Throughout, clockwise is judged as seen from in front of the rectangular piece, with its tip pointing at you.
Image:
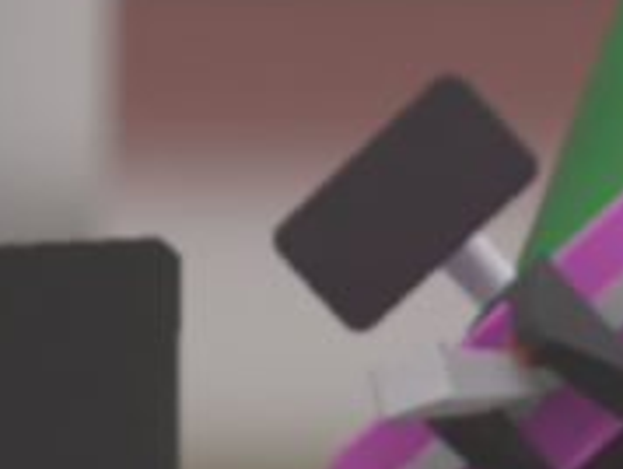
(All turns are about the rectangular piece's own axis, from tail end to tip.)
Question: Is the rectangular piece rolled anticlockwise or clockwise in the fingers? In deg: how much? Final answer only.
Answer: Clockwise, 23°
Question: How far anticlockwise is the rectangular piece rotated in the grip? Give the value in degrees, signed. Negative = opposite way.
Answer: -23
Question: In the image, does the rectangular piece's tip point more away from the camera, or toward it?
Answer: Toward
